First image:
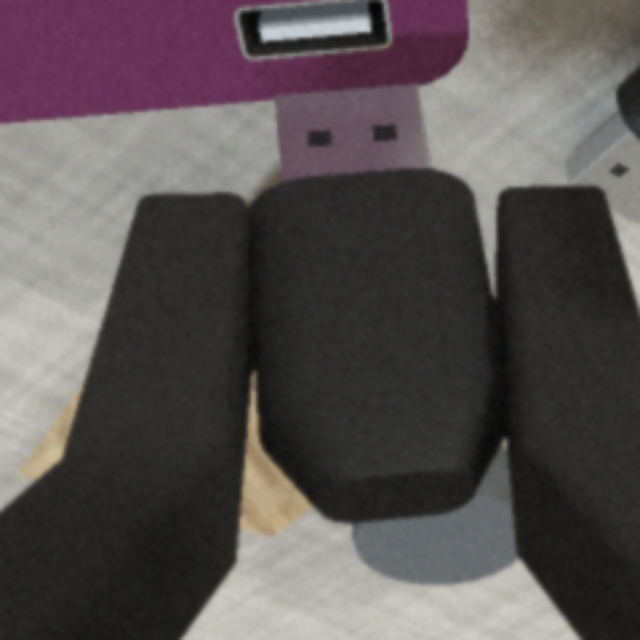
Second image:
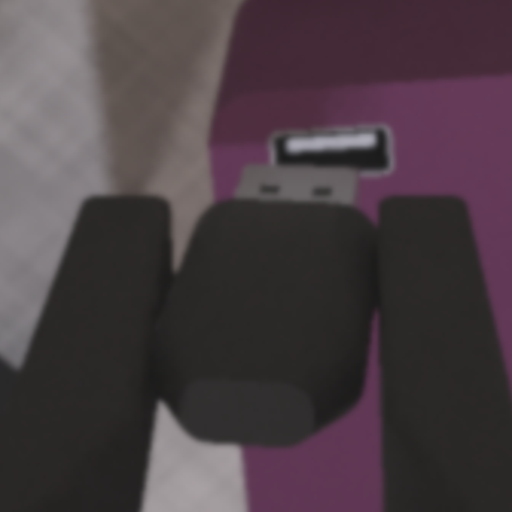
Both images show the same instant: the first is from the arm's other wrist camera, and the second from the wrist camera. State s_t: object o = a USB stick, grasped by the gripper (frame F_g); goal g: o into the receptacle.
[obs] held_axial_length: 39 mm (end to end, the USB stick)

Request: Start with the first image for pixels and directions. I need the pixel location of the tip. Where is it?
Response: (347, 107)
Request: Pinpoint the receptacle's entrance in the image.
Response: (313, 28)
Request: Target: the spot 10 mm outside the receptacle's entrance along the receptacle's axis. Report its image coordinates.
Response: (313, 106)
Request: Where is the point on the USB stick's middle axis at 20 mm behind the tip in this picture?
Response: (370, 288)
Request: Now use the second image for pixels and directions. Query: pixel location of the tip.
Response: (302, 185)
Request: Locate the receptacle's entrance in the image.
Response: (331, 153)
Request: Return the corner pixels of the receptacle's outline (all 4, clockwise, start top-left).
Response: (272, 135), (387, 127), (390, 170), (276, 178)
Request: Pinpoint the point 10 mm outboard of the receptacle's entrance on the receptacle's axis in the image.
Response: (329, 197)
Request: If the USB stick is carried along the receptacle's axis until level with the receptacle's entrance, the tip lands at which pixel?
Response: (305, 145)
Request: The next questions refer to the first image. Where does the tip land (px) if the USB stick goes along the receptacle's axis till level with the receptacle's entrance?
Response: (346, 35)
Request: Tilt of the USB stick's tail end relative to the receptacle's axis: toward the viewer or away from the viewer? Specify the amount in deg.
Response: Away, 0.6 degrees
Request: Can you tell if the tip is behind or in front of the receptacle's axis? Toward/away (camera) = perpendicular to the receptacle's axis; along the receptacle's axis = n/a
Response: Behind
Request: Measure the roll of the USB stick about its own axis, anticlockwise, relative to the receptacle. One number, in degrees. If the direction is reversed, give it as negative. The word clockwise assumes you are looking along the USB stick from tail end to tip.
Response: -4.5
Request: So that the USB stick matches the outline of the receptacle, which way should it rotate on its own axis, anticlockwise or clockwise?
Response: Anticlockwise
